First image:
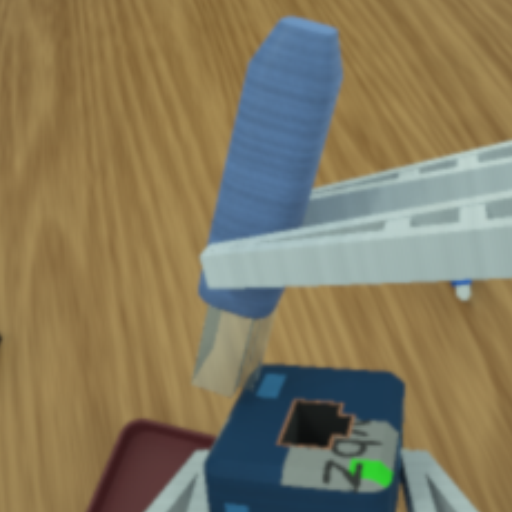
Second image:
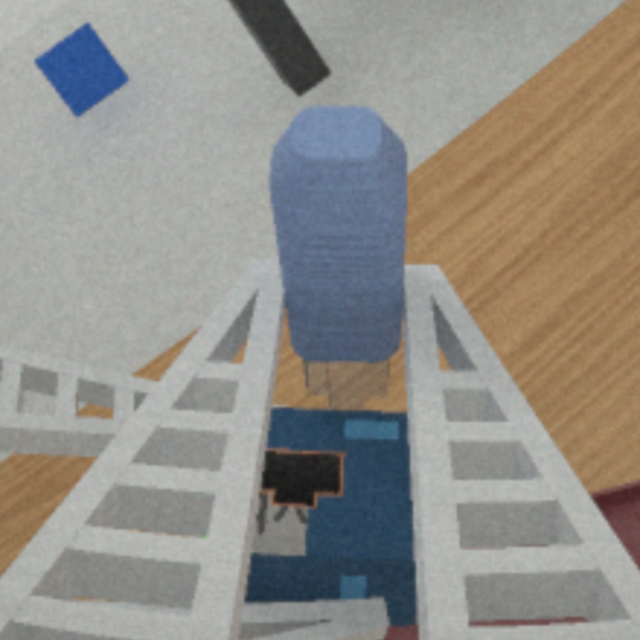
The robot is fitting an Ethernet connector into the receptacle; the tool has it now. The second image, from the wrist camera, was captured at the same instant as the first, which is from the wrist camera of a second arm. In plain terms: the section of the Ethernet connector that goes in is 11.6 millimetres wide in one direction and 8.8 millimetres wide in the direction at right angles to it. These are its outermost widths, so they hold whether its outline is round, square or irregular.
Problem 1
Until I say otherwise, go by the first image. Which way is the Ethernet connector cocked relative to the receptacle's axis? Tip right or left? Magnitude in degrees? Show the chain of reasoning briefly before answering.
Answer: Tip at (222, 372)
50 mm back along its center line: (299, 62)
If it were straight, that would be at (202, 47)
The difference has a component of 96.4 px right
At about 7.45 px/mm, that's 96.4 / 7.45 = 12.9 mm
Its tail end leans asin(12.9 / 50) = 15° that way, so its tip points left
Answer: 15 deg left

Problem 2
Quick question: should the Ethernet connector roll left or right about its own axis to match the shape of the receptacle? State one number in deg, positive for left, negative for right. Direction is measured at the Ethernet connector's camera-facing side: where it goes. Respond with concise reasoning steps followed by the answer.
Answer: Across its tip, its midline runs from (196, 363) to (248, 381)
Matched to the receptacle, that would run from (196, 363) to (248, 381)
So it's rolled about 0°
Answer: 0

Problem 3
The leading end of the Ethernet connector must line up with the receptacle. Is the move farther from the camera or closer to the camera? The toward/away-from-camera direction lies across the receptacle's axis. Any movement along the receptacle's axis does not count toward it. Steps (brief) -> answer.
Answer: The first image: tip at (222, 372), receptacle at (311, 423)
The second image: tip at (348, 377), receptacle at (296, 472)
Let g be the gap along the axis, d the offset away from the first image's camera, and s the offset to the right in the first image
s ≈ -13.2 mm
In the first image it looks 8.2 mm out along the axis: 0.84 g + 0.54 d + 0.04 s = 8.2
In the second image it looks 7.6 mm across the axis (right is positive): 0.98 d + 0.19 s = 7.6
Solving: g = 3.8 mm, d = 10.3 mm
Answer: Closer

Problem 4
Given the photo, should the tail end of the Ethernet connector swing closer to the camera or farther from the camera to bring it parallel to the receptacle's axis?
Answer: Farther

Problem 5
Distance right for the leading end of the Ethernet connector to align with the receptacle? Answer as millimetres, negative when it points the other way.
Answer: 13.2

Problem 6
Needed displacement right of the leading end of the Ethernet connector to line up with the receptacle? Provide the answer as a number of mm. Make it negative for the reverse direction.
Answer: 13.2
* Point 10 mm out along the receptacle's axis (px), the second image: (296, 427)
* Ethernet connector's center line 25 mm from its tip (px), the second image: (344, 288)
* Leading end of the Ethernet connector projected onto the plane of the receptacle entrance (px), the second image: (347, 393)
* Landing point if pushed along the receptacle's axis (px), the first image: (223, 392)

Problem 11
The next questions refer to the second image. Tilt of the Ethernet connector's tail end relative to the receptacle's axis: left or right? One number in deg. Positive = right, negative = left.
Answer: -3

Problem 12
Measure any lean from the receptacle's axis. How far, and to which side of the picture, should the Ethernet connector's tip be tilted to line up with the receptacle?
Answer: 3° to the left
